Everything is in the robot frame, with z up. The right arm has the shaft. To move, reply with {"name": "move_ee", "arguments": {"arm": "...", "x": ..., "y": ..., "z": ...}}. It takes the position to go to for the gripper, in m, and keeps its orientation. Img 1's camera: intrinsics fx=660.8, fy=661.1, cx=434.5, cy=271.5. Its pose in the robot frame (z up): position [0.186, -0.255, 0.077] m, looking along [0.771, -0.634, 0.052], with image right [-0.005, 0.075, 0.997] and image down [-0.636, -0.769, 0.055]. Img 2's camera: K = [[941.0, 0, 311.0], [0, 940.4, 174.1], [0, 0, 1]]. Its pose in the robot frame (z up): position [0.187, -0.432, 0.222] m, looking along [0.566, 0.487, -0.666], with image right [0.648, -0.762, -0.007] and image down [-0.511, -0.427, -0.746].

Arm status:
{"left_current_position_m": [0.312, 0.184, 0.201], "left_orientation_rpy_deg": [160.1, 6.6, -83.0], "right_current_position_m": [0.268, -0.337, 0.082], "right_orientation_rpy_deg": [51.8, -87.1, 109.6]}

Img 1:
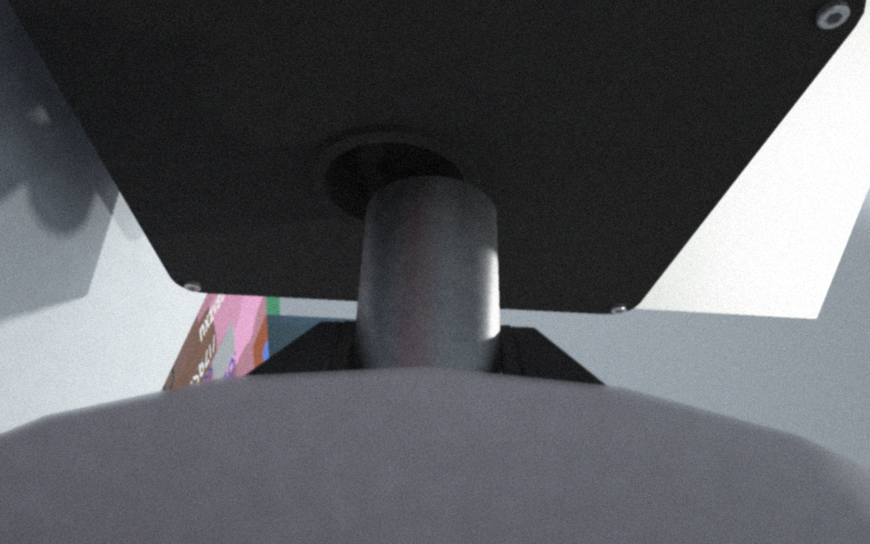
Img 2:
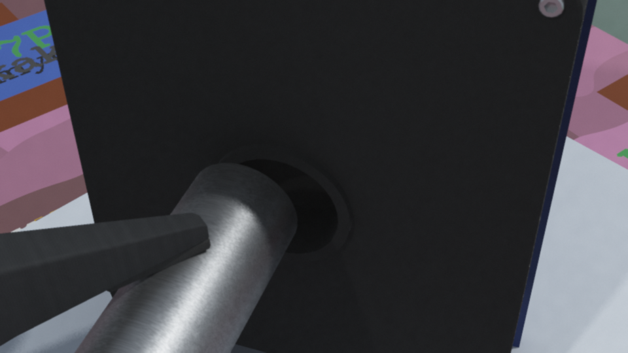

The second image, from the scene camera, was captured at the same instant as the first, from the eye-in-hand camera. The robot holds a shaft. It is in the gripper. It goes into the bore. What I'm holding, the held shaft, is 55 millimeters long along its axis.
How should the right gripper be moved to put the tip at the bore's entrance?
{"name": "move_ee", "arguments": {"arm": "right", "x": 0.278, "y": -0.338, "z": 0.075}}
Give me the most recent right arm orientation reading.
[51.8, -87.1, 109.6]
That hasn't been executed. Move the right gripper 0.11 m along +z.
{"name": "move_ee", "arguments": {"arm": "right", "x": 0.268, "y": -0.337, "z": 0.192}}
